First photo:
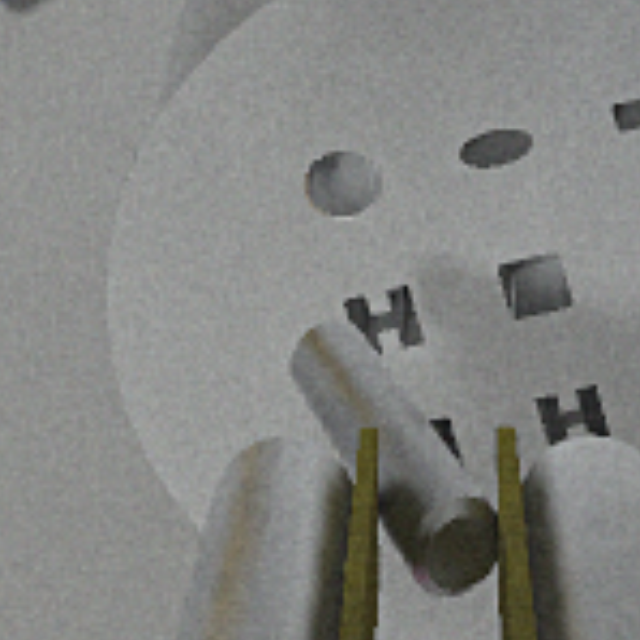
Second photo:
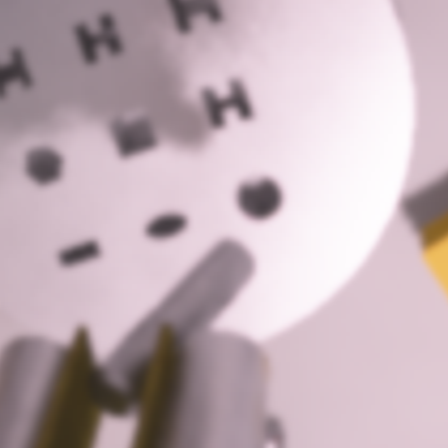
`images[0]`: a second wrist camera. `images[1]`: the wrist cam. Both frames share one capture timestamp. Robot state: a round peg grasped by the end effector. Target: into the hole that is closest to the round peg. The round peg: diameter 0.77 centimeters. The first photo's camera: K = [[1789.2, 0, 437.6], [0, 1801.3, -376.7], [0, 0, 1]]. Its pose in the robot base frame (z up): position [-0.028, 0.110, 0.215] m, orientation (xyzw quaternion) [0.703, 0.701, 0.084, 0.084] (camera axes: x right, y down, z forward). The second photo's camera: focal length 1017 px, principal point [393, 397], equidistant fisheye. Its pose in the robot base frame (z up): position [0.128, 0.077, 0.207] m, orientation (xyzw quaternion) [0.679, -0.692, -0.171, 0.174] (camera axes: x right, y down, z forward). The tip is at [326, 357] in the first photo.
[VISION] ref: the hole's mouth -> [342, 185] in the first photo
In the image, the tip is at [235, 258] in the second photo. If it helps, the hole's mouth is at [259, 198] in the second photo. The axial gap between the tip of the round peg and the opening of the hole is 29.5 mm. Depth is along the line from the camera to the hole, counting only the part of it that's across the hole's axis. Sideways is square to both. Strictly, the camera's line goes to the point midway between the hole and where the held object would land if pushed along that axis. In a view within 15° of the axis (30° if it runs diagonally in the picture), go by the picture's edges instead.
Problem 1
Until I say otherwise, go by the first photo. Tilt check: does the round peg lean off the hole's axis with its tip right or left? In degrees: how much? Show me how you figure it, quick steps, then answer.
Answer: Tip at [326, 357]
30 mm back along its center line: [440, 523]
If it were straight, that would be at [303, 604]
The difference has a component of 129.1 px right
At about 12.89 px/mm, that's 129.1 / 12.89 = 10.0 mm
Its back end leans asin(10.0 / 30) = 19° that way, so its tip points left
So: 19° left

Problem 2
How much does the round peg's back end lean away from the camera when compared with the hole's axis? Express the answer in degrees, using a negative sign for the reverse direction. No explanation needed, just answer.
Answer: -13

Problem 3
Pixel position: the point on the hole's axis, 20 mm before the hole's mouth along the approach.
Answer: [331, 295]

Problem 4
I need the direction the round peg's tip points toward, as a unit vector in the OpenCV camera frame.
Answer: [-0.35, -0.05, 0.93]

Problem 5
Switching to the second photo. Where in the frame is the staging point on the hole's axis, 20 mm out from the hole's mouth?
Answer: [244, 236]

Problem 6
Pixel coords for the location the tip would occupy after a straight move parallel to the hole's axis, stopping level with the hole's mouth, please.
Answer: [258, 197]

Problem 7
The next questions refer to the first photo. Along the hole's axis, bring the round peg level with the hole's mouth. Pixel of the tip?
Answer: [342, 185]
